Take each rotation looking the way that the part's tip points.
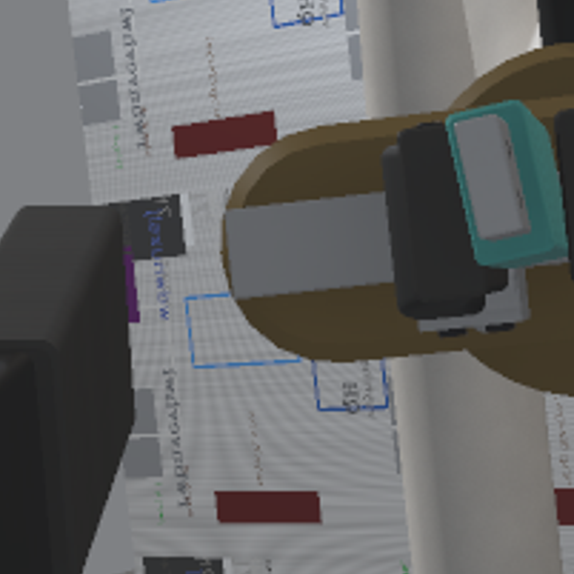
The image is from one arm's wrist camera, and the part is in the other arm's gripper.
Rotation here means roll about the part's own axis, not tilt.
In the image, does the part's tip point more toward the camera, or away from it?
Toward

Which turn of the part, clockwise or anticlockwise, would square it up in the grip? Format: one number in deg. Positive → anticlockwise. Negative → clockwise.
+6

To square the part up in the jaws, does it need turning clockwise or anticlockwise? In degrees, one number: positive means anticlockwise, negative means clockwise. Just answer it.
+6
